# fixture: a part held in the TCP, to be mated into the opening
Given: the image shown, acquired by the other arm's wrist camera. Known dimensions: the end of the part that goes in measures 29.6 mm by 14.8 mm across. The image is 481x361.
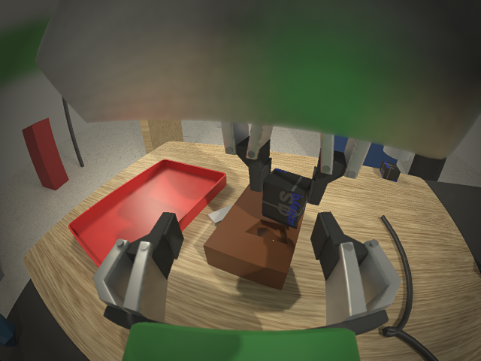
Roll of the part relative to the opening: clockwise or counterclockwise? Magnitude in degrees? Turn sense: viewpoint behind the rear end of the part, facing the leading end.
clockwise, 10.1°

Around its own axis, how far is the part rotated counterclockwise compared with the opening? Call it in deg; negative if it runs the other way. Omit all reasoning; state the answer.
-10.1

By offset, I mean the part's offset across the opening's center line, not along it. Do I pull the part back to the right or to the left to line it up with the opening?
left

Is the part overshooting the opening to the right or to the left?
right

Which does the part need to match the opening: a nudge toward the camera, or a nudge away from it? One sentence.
It needs a nudge toward the camera.
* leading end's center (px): (282, 216)
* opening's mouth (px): (269, 229)
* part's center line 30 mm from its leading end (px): (287, 186)
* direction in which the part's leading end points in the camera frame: [0.02, 0.82, 0.57]
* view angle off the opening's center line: 43.3°
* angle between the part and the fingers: 4.7°
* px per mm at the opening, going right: 1.3
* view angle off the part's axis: 44.7°
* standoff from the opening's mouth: 6.3 mm
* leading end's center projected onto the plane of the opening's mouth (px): (281, 222)
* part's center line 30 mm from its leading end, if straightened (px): (287, 185)
